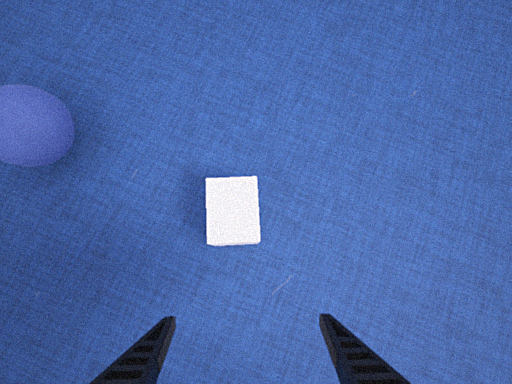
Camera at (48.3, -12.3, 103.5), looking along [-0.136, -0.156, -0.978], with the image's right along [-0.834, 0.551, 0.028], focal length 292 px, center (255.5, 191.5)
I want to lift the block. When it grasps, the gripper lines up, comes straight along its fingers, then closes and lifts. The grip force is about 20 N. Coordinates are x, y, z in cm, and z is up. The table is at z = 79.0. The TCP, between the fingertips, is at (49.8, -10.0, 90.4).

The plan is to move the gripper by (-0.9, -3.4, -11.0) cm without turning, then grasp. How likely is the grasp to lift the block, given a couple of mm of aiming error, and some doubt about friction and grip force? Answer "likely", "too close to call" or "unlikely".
too close to call

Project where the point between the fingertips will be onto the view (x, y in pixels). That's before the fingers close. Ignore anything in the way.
(234, 246)

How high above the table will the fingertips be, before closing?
0.4 cm
